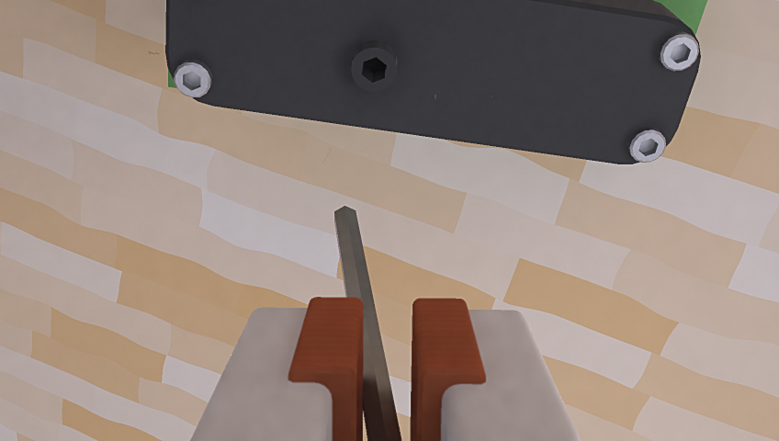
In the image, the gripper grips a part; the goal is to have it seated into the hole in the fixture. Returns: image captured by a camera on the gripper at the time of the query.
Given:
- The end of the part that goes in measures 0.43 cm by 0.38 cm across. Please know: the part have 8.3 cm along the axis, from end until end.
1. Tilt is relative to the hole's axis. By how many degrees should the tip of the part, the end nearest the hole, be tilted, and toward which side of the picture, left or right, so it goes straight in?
8° to the right

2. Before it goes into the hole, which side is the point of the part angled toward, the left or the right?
It's angled toward the left.

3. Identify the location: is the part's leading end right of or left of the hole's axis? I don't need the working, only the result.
left

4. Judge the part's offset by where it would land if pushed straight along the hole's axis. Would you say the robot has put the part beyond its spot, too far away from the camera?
Yes

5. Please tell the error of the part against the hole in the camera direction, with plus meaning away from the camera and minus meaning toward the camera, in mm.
+22 mm

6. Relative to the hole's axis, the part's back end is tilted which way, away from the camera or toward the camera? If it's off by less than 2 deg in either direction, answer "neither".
neither

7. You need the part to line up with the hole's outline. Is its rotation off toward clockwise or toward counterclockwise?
It's off toward counterclockwise.

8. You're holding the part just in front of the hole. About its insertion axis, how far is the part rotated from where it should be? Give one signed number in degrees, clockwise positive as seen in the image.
-8°

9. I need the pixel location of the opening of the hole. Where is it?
[374, 70]

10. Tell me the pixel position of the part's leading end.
[344, 215]

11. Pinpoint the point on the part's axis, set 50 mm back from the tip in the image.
[380, 419]

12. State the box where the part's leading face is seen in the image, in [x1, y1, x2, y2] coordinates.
[334, 205, 355, 225]

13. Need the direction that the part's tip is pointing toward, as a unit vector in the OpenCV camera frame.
[-0.14, -0.50, 0.85]

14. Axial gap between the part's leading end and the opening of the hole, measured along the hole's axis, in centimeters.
1.3 cm

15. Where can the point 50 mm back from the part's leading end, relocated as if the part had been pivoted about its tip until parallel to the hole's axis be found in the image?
[321, 415]

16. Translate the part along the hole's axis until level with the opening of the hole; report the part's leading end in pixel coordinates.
[348, 181]

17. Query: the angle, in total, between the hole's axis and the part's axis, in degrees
8 deg

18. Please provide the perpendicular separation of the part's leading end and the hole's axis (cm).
2.3 cm
